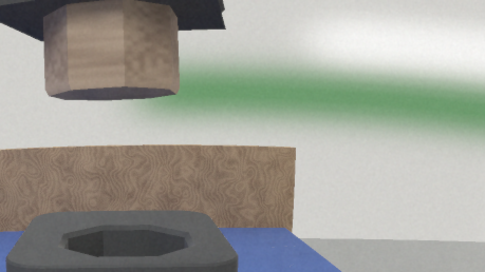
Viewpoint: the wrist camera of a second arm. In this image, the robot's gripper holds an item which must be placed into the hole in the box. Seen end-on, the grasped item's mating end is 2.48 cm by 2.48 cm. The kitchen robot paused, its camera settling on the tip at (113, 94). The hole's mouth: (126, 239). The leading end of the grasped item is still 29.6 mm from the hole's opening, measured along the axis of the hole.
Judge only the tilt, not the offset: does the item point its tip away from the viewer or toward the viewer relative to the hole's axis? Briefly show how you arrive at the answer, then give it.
Tip at (113, 94)
10 mm back along its center line: (112, 45)
If it were straight, that would be at (113, 44)
The difference has a component of 0.5 px away from the viewer
At about 0.48 px/mm, that's 0.5 / 0.48 = 1.0 mm
Its back end leans asin(1.0 / 10) = 6° that way, so its tip points toward the viewer
Answer: Toward
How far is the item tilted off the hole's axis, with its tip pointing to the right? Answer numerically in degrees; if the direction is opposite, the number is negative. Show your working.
Tip at (113, 94)
10 mm back along its center line: (112, 45)
If it were straight, that would be at (113, 44)
The difference has a component of 0.8 px to the left
At about 5.12 px/mm, that's 0.8 / 5.12 = 0.2 mm
Its back end leans asin(0.2 / 10) = 1° that way, so its tip points to the right
Answer: 1
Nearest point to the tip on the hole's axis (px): (124, 94)
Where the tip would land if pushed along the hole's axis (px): (115, 239)
